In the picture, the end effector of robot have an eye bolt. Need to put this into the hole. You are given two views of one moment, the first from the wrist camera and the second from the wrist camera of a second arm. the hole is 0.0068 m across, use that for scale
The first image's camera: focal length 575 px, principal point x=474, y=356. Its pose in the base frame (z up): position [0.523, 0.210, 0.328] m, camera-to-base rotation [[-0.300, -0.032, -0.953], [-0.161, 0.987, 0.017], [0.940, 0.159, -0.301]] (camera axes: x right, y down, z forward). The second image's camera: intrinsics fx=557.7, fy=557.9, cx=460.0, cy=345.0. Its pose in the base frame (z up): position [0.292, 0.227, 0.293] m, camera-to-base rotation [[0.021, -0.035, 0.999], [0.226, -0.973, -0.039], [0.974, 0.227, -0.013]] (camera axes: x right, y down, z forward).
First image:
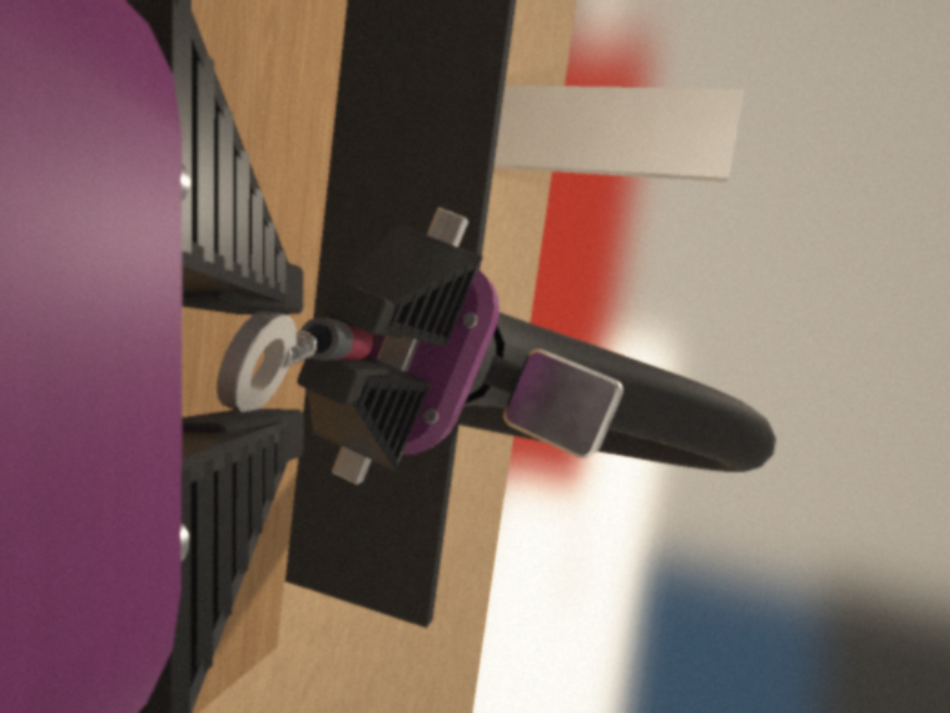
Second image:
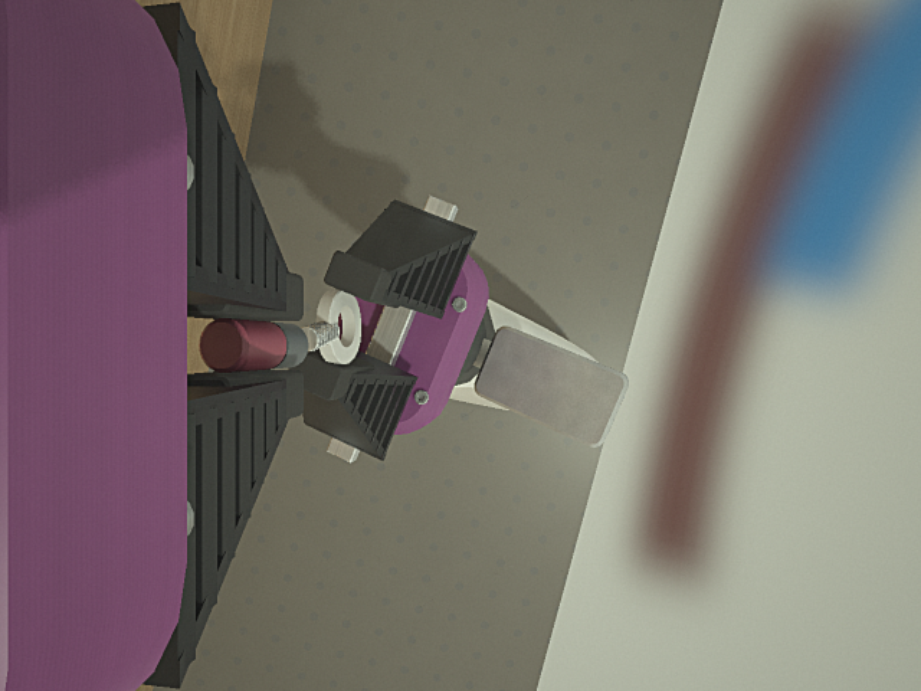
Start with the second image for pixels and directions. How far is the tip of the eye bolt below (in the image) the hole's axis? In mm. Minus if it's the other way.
-1.4
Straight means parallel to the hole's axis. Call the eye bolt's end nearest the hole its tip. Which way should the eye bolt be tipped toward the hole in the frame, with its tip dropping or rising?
rising
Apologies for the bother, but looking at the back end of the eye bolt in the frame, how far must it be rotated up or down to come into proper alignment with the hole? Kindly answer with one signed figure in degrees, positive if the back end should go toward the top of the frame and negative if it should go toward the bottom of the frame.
-11°
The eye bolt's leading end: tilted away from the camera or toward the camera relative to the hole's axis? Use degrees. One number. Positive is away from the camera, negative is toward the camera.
+3
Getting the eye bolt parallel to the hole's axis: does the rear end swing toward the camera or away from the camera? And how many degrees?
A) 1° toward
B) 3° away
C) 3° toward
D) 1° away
B
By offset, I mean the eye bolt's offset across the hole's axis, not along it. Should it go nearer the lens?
No
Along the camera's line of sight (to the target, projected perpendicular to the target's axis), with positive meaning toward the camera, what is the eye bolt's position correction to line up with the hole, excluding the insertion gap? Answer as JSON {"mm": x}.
{"mm": -0.7}
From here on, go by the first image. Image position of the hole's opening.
x=318, y=338
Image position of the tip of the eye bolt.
x=304, y=344
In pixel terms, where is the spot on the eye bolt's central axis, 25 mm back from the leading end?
x=237, y=370
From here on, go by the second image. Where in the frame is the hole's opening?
x=287, y=345
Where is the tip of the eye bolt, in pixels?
x=306, y=339
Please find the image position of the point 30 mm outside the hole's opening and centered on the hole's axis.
x=340, y=345
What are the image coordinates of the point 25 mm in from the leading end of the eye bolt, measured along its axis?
x=351, y=322
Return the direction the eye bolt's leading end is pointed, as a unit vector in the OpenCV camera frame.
[-0.23, 0.20, -0.95]
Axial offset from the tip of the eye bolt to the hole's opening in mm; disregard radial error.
7.6 mm
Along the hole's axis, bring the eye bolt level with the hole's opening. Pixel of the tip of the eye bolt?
x=290, y=339
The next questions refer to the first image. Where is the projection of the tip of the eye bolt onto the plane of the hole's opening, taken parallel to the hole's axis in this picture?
x=319, y=345
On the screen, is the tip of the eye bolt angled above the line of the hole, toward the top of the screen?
Yes
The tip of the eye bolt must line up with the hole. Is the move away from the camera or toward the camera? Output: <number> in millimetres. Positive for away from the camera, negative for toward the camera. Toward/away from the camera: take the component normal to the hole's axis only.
+0.3
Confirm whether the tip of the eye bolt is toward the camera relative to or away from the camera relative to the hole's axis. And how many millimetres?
Toward, 0.3 mm
